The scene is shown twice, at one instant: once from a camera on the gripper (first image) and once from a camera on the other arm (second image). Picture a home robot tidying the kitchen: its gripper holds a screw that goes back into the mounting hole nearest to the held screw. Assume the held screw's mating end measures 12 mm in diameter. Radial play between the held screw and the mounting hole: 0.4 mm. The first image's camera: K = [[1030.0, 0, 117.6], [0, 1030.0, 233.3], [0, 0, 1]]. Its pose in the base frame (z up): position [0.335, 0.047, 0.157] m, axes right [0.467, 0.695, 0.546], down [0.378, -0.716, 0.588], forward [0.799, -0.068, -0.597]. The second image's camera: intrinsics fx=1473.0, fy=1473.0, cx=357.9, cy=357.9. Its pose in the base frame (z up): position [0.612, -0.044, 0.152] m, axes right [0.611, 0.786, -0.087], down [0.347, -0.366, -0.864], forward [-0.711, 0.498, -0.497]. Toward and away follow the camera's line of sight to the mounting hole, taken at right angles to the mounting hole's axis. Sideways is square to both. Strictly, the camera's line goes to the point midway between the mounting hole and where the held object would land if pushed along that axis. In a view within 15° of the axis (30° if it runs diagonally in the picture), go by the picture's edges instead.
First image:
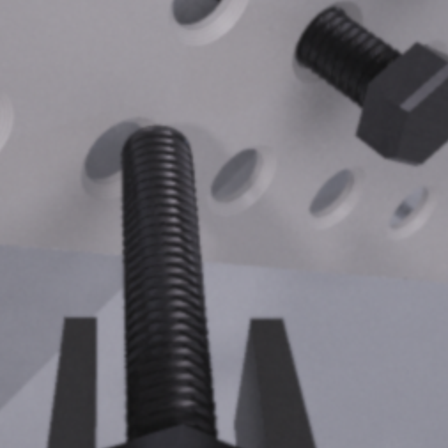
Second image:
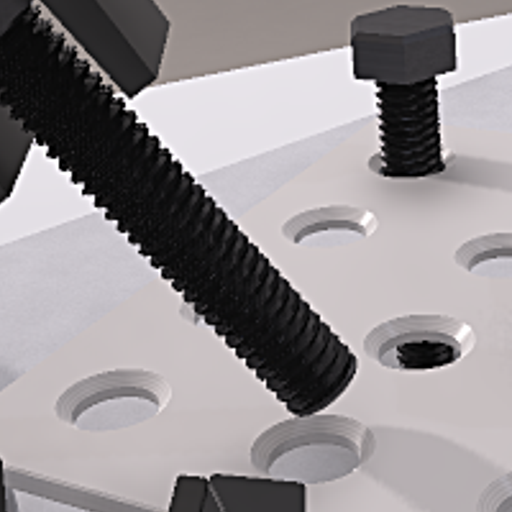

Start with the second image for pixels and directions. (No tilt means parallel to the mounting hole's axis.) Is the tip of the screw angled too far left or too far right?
Too far right
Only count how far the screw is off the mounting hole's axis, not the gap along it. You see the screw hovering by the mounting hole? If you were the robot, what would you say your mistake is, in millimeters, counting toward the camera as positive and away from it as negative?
-5.0 mm
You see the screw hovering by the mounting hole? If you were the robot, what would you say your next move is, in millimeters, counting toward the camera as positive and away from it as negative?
+5.0 mm
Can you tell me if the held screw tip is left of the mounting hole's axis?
No
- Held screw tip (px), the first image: (156, 151)
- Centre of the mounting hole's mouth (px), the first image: (122, 159)
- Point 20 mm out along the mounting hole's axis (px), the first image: (190, 227)
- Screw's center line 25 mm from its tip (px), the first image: (162, 257)
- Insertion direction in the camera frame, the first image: [-0.55, -0.59, 0.60]
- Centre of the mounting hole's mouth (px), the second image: (312, 448)
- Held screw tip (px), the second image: (325, 386)
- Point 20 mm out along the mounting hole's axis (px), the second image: (296, 317)
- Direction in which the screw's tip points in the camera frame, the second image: [0.61, 0.68, 0.41]
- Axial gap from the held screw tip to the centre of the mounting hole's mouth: 6.3 mm
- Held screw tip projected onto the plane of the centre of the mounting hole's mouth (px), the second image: (329, 425)
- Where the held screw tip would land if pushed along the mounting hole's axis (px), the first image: (135, 131)
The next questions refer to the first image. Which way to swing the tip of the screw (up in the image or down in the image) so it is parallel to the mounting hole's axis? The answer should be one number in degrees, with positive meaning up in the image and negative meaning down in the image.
-26
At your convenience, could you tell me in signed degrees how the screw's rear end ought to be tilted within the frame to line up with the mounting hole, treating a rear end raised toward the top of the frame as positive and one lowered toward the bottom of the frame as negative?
+26°
